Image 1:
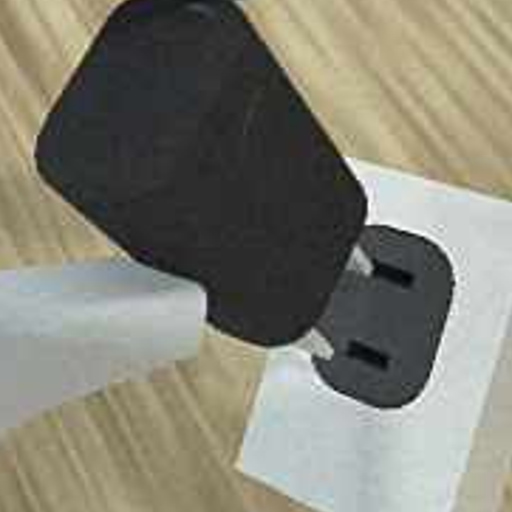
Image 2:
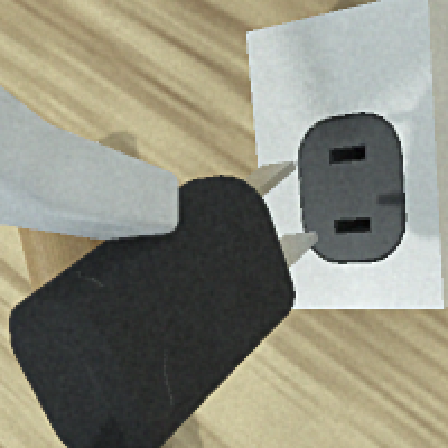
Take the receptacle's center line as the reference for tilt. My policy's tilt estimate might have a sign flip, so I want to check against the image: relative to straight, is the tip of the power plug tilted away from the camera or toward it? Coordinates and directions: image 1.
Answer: The tip is tilted away from the camera.

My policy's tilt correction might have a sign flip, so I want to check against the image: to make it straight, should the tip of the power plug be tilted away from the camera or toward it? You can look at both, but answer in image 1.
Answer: The tip should be tilted toward the camera.

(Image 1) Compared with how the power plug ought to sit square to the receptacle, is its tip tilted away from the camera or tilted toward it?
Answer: Away from the camera

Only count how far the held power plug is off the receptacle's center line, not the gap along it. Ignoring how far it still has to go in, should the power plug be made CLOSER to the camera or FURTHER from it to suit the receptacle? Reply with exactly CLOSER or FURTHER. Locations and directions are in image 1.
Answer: FURTHER

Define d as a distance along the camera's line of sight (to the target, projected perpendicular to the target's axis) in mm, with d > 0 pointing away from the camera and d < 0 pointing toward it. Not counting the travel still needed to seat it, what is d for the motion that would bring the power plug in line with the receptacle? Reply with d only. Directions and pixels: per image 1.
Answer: 1.8

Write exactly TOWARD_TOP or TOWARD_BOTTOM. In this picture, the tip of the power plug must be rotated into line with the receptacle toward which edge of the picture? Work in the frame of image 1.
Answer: TOWARD_TOP

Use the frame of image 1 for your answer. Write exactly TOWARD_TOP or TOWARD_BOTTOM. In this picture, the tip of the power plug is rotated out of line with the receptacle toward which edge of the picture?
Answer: TOWARD_BOTTOM
